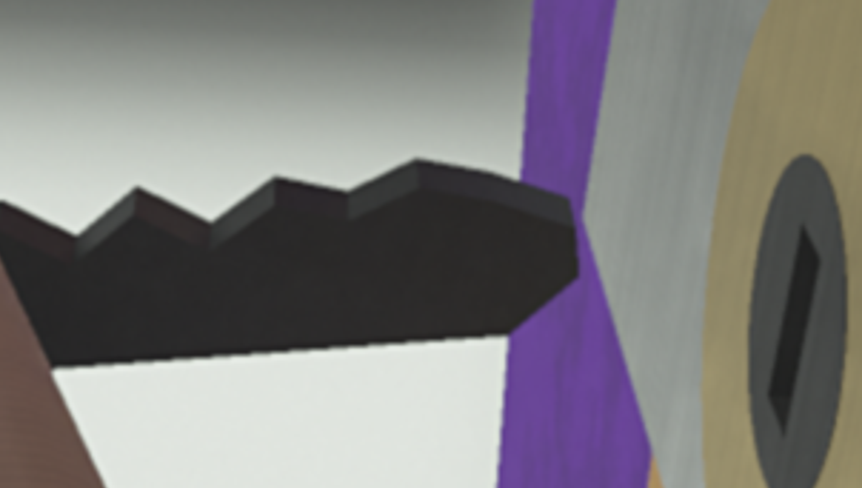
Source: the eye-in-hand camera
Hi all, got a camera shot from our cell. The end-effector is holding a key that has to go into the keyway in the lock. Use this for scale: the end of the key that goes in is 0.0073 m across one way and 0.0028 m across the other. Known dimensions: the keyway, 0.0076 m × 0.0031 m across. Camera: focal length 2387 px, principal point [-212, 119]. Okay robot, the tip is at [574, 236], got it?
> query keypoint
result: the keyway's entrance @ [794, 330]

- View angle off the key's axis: 87 degrees
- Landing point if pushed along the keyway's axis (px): [758, 249]

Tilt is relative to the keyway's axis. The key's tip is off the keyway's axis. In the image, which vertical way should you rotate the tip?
Down

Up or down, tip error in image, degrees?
Up 9°
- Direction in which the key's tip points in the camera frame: [0.96, -0.10, -0.25]
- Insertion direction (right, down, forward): [0.99, 0.07, -0.15]

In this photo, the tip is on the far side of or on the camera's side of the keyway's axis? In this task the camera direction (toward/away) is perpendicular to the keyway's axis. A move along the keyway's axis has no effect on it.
Far side

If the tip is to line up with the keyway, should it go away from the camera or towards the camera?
Towards
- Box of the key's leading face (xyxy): [569, 197, 580, 276]

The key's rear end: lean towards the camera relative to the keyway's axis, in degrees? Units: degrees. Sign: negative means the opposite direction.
-7

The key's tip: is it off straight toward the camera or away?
Toward, by 7°.

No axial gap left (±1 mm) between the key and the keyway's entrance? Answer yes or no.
No
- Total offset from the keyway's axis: 7 mm
